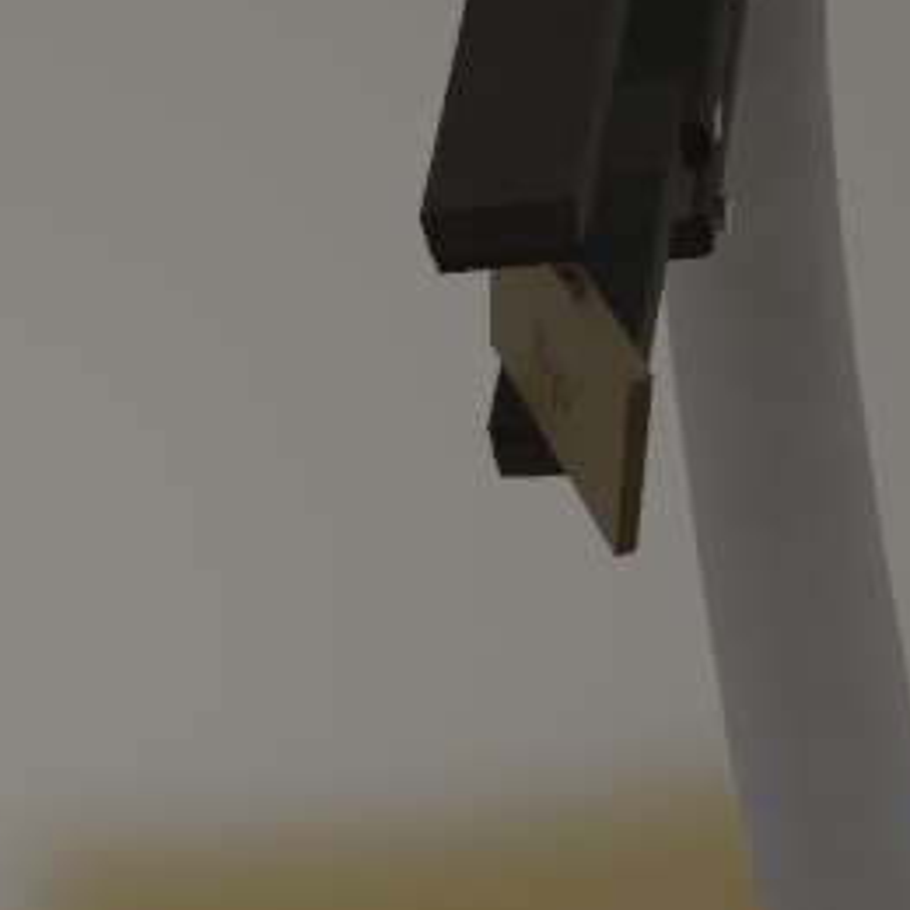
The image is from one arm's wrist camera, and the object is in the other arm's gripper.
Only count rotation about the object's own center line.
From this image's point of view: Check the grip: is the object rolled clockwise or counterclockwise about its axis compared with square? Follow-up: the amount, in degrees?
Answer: Clockwise, 10°
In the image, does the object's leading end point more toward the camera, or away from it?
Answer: Toward
